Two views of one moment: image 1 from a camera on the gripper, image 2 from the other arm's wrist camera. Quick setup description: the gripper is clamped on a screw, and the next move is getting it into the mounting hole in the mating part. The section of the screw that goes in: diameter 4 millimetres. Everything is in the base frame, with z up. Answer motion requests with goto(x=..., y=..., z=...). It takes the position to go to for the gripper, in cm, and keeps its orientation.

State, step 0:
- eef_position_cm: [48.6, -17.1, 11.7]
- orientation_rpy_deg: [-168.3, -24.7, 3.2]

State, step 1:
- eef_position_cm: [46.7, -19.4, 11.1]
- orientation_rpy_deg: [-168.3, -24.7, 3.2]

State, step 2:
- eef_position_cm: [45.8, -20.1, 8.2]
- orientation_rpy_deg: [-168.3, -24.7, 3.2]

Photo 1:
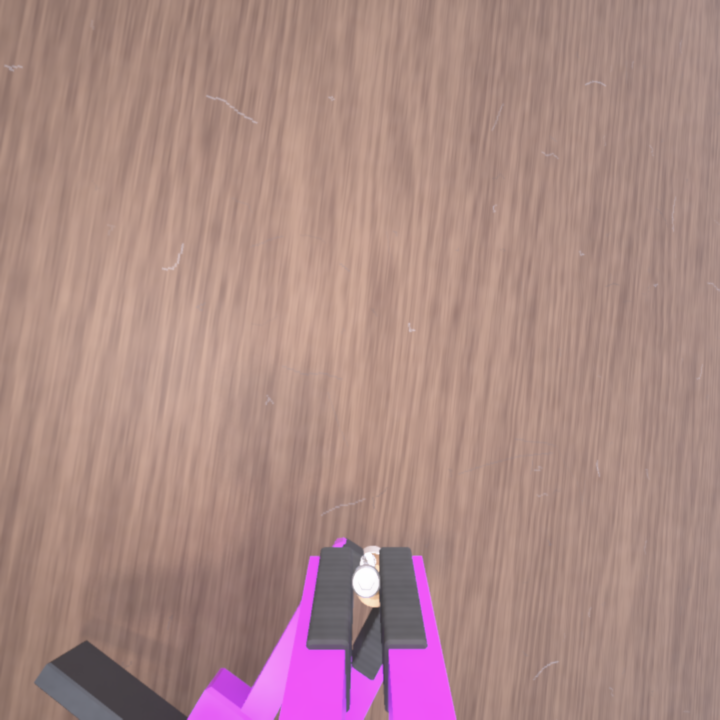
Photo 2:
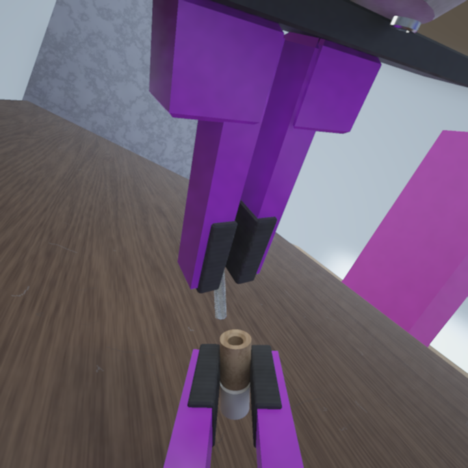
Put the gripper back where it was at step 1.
goto(x=46.7, y=-19.4, z=11.1)
